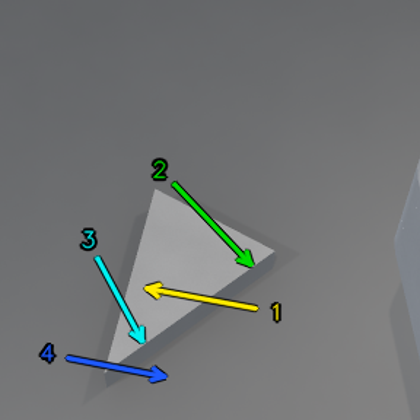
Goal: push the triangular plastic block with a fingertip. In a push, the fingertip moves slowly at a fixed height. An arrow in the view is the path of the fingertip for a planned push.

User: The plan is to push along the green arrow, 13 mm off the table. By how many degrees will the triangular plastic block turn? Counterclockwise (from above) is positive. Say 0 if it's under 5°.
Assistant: -15
